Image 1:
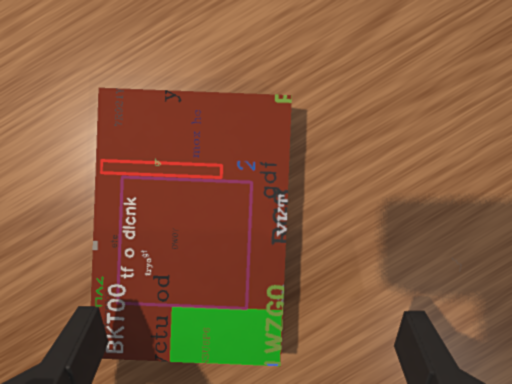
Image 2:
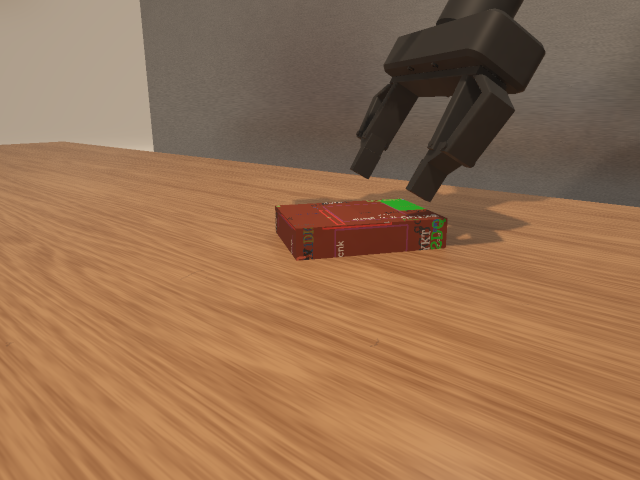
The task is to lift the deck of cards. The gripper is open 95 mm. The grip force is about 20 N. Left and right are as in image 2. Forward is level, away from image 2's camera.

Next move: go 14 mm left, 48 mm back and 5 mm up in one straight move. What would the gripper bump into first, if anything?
Nothing
